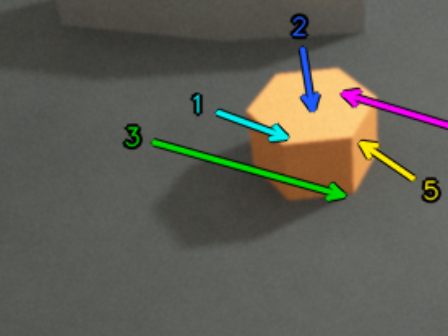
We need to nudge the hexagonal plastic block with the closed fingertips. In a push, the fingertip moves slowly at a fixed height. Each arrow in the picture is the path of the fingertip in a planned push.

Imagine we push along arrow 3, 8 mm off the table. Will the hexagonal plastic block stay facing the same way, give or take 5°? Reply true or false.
false
